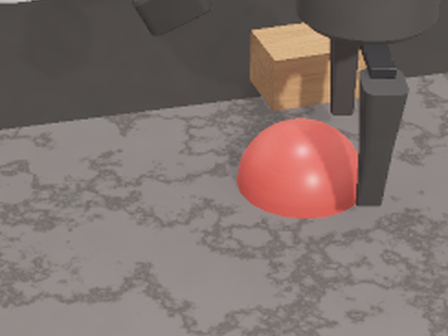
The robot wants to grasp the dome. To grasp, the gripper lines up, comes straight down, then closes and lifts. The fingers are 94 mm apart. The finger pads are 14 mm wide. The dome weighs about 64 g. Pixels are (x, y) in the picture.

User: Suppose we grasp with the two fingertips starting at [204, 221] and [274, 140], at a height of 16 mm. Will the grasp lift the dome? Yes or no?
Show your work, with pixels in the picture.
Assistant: Way in: a finger hits the dome at [283, 122].
Answer: No
